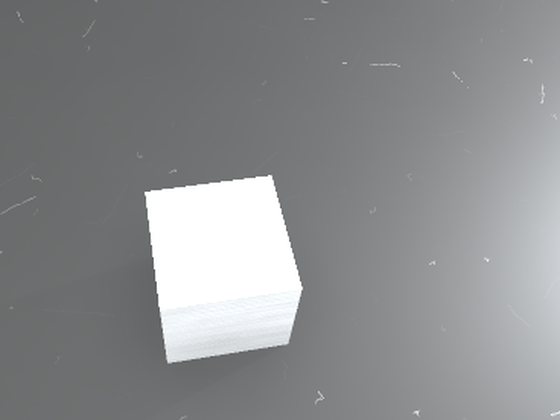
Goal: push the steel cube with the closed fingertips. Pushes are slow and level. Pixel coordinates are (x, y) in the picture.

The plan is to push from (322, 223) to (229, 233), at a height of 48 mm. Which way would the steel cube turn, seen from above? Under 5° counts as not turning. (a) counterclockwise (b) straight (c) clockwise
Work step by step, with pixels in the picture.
In the picture, it goes mostly left.
The center of mass is at (218, 270). Projected to the push's height, it's at (219, 252).
The push's line passes above the center of mass.
Pushing left, above the center of mass, turns it counterclockwise.
Answer: a
